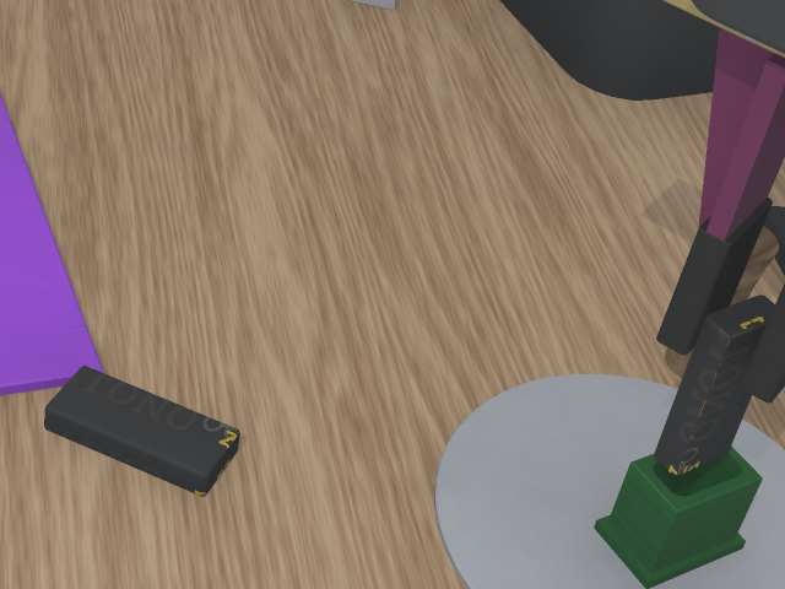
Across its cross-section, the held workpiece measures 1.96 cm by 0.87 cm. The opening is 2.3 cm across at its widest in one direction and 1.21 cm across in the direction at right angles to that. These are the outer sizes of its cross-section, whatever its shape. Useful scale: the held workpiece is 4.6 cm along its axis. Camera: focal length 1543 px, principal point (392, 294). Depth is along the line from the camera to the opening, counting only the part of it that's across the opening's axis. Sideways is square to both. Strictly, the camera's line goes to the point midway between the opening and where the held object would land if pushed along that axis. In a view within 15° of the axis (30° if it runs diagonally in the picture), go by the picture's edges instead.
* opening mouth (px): (697, 469)
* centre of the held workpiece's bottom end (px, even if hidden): (691, 454)
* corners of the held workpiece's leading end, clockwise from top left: (654, 456), (707, 433), (727, 452), (674, 476)
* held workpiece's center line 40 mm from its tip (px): (738, 333)
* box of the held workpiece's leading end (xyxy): [654, 433, 727, 476]
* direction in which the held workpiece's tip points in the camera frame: [-0.15, 0.76, 0.63]
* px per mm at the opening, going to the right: 4.1
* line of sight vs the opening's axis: 48°
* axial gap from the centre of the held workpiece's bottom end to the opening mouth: 3 mm
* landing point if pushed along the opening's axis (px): (687, 462)
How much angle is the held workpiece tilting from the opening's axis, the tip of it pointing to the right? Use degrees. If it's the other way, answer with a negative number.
1
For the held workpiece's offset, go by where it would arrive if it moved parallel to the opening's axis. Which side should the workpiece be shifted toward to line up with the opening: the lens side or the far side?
the lens side
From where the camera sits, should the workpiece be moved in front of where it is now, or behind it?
in front
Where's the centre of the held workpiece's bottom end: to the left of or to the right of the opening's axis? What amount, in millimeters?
left, 3 mm
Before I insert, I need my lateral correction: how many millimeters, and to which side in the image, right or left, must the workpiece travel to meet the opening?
3 mm, right
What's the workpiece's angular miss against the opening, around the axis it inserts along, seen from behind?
3 degrees counterclockwise
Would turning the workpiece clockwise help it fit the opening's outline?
Yes.
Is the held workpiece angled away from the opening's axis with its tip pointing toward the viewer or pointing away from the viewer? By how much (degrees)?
0°
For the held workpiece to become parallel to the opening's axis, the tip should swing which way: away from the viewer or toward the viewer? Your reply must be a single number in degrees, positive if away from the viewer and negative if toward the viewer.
0
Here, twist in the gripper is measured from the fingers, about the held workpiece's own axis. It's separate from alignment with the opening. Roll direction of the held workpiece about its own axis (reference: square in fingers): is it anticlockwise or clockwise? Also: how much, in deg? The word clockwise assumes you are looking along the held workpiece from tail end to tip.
clockwise, 21°
